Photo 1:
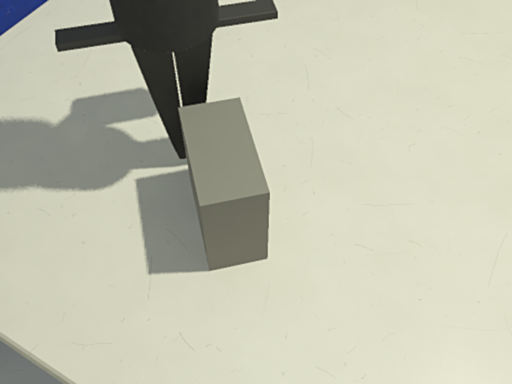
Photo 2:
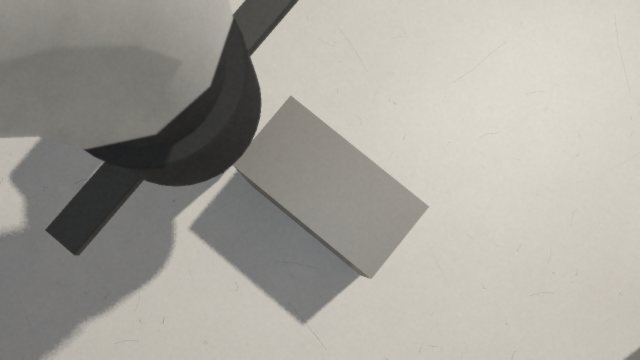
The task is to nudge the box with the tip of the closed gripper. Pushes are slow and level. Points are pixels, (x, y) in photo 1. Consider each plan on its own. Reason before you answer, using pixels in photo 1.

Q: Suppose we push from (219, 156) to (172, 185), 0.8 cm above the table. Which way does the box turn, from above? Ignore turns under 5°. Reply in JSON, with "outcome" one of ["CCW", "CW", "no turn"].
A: Center of mass: (224, 185)
Looking along the push, its line passes 4.5 cm right of the center of mass.
Pushing on the right turns it counterclockwise.
Answer: {"outcome": "CCW"}

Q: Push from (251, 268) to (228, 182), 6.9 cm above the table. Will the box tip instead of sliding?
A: Center of mass: (224, 185)
The push is 6.9 cm up, and the edge of the base is 4.1 cm past the center of mass.
Tipping takes table friction over about 0.6, and most tables have less.
Answer: No
